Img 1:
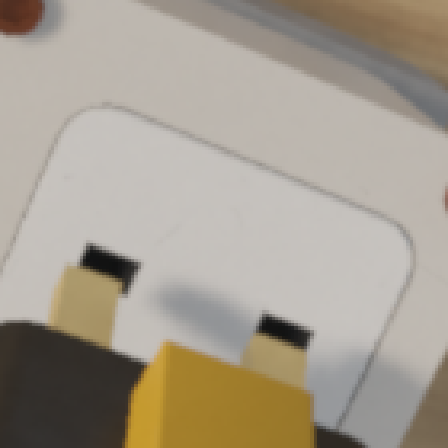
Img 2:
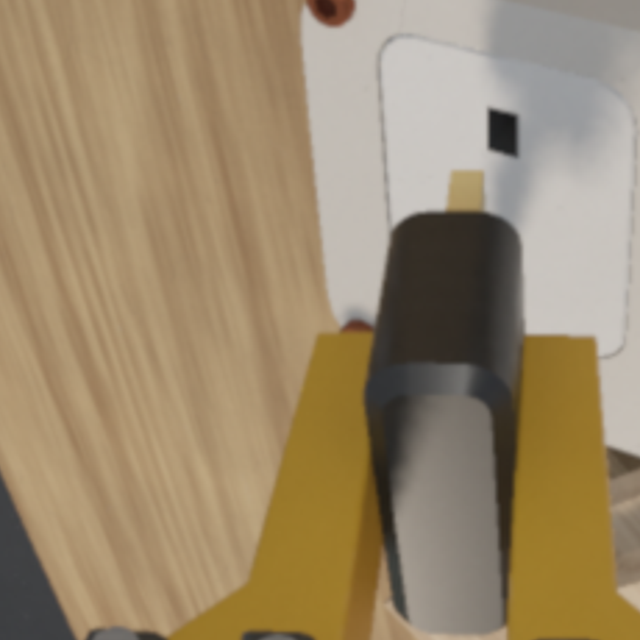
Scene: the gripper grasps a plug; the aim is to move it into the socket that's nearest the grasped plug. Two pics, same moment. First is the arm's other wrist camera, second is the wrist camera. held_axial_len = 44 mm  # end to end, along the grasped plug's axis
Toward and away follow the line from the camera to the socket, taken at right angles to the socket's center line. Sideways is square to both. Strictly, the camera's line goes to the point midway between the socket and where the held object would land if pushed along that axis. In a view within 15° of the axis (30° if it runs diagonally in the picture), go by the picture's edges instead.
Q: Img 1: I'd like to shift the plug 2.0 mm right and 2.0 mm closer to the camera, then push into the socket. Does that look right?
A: No. That move goes the wrong way. Swing the plug's back end 16 degrees right and 17 degrees closer to the camera, pivoting on its tip. Move the plug 2.0 mm right and 2.0 mm farther from the camera. Then guide it straight in.
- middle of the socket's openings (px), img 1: [195, 304]
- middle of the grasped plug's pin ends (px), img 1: [181, 318]
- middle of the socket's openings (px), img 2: [503, 203]
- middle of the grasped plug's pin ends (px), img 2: [472, 258]
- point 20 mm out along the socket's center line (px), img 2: [430, 294]
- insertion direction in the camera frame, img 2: [0.43, -0.56, 0.71]
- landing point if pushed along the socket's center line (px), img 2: [503, 220]
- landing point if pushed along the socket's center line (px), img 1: [173, 294]

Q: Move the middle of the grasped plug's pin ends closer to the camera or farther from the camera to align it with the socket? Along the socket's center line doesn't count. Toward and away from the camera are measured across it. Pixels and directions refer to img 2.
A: closer

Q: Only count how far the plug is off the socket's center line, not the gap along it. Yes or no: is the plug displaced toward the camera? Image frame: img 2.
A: No

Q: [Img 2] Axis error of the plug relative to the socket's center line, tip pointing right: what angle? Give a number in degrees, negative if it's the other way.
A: -20

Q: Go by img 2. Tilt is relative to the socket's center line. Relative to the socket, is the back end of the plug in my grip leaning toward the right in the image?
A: Yes
